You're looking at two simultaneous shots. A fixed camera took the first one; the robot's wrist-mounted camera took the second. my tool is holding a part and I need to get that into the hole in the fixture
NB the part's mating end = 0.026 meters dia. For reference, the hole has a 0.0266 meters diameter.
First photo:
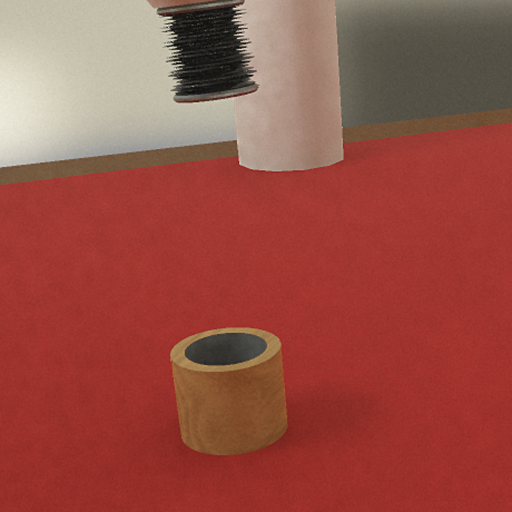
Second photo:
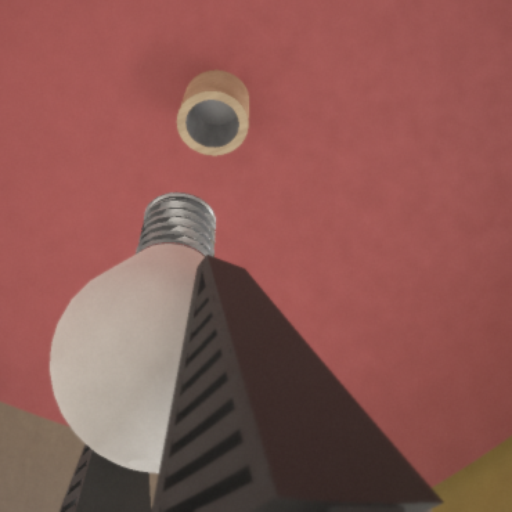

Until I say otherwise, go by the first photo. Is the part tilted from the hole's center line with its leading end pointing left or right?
right
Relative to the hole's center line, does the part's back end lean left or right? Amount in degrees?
left, 4°
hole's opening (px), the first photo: (225, 348)
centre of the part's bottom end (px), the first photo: (216, 96)
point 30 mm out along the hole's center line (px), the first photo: (216, 260)
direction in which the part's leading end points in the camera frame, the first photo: [0.12, 0.93, 0.35]
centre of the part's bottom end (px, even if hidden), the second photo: (180, 217)
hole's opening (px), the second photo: (212, 124)
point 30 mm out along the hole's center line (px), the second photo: (206, 154)
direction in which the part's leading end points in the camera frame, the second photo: [0.06, -0.61, 0.79]
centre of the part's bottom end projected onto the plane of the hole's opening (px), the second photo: (203, 119)
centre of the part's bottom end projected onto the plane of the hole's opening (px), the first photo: (242, 346)
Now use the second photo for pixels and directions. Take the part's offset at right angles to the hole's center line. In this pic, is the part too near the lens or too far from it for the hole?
Too near
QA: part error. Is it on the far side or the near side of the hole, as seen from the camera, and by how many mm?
Near side, 1.7 mm
